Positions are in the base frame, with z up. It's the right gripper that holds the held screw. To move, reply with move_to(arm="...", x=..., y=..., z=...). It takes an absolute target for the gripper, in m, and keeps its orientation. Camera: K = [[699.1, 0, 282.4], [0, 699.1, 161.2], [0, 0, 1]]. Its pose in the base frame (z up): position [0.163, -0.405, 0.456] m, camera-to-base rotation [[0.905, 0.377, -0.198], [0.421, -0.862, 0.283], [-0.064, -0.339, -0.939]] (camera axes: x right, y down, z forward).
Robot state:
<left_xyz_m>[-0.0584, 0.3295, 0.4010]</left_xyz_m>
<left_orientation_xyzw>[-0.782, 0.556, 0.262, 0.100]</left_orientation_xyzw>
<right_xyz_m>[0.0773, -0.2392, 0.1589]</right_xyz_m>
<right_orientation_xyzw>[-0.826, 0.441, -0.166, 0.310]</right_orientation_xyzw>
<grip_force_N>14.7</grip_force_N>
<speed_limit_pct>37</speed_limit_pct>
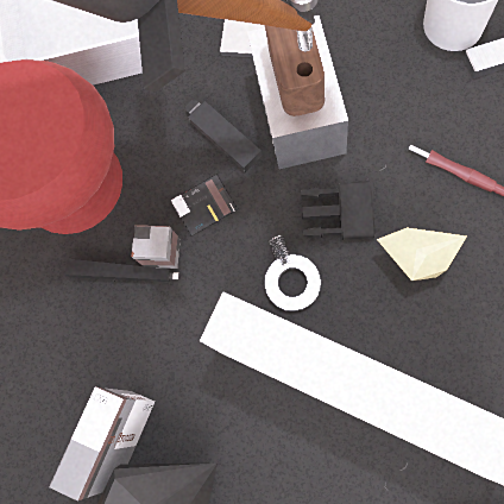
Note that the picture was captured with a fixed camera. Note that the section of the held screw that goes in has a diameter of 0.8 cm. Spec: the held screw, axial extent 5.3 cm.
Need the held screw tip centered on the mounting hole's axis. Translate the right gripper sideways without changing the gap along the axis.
move_to(arm="right", x=0.0761, y=-0.2401, z=0.1589)
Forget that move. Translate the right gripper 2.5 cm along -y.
move_to(arm="right", x=0.0773, y=-0.2642, z=0.1589)
